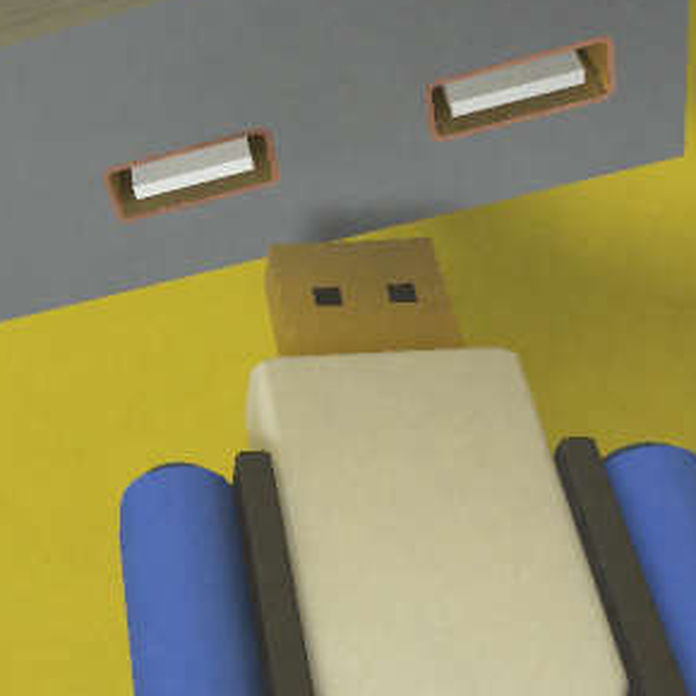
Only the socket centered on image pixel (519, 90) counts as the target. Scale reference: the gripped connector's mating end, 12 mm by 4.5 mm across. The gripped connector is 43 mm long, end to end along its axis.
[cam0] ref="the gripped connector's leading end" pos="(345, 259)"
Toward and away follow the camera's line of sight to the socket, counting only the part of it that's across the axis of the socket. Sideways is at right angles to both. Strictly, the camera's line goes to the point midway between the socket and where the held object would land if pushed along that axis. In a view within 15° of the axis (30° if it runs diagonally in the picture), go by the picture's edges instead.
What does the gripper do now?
Tilt the gripped connector's tail end 3.1° towards the camera, pivoting on its tip. Roll it 16.1° counterclockwise, as seen from its tail end. Shift the gripped connector 1.54 cm right and 0.22 cm towards the camera. Then guide it straight in.

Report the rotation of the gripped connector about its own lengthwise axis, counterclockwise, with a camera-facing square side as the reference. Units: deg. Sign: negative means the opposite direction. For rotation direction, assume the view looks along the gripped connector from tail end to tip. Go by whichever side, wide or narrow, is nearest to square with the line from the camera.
-17.6
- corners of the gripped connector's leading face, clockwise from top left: (269, 242), (432, 234), (420, 276), (262, 284)
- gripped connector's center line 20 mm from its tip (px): (399, 475)
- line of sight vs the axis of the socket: 40.7°
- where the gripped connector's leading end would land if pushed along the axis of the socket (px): (326, 182)
